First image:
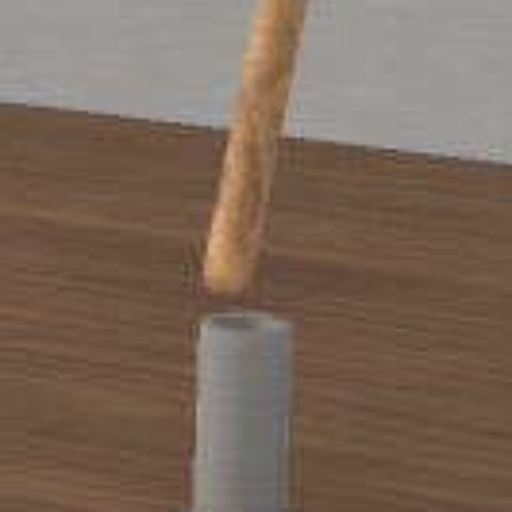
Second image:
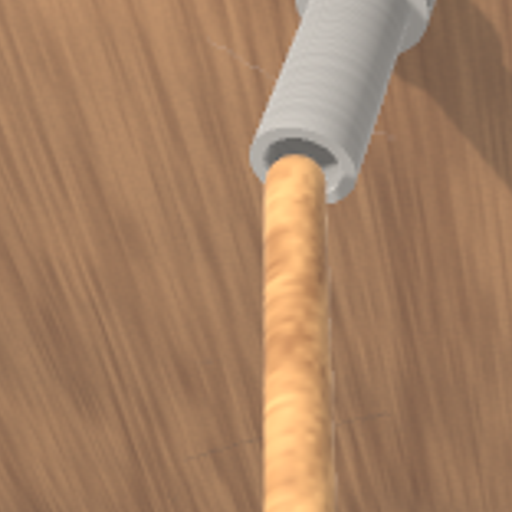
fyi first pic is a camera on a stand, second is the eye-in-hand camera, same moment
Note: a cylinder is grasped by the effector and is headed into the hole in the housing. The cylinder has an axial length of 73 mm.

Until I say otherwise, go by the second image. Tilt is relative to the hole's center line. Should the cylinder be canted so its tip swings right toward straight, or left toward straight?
Right
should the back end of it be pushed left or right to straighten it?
left
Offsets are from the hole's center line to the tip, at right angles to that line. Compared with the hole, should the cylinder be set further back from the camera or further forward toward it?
Further back
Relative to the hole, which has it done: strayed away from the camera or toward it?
toward
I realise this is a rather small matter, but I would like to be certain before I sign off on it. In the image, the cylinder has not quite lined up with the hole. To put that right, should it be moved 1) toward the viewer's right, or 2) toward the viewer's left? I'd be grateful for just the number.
1
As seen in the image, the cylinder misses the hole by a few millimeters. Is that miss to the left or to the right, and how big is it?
To the left, 0.8 mm
